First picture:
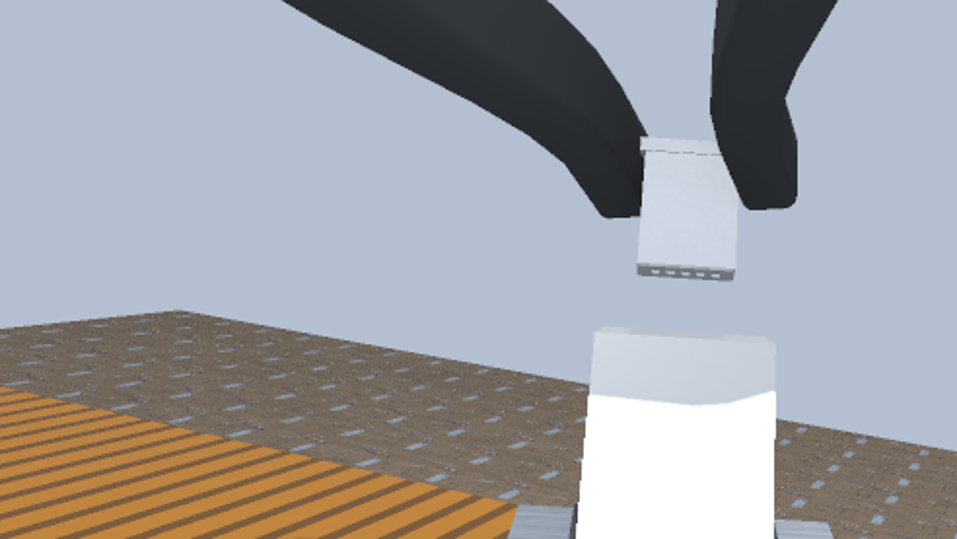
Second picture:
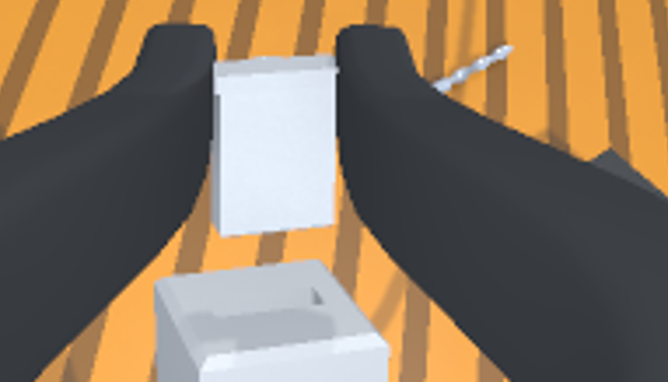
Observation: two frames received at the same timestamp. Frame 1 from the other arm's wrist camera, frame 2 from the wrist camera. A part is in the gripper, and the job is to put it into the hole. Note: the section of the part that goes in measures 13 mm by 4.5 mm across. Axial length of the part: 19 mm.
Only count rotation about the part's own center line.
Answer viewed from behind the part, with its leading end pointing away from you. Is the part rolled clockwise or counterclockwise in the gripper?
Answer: counterclockwise
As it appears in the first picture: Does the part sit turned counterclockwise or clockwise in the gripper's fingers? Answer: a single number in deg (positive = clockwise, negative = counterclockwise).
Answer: 16
